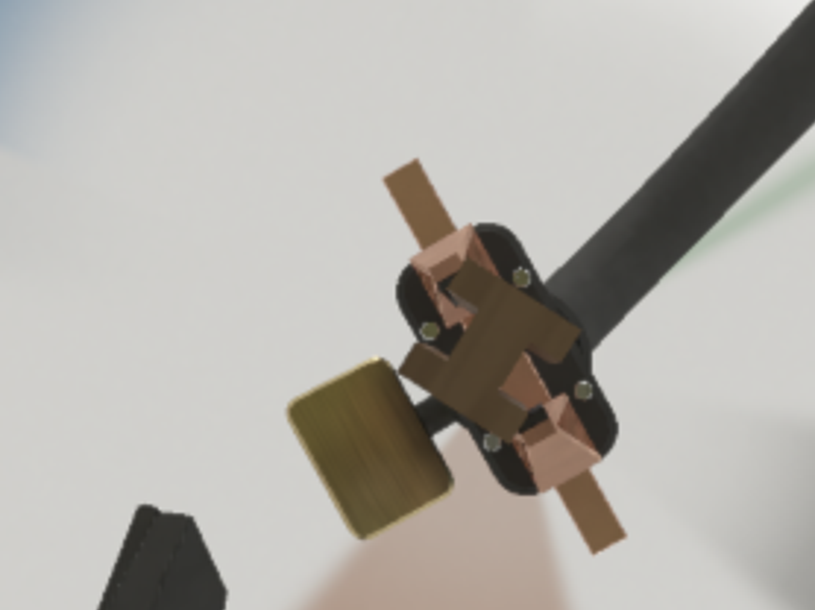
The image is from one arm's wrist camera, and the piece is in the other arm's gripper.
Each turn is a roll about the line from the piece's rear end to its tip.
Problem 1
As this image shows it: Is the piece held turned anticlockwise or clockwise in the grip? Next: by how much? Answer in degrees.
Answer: Anticlockwise, 28.4°
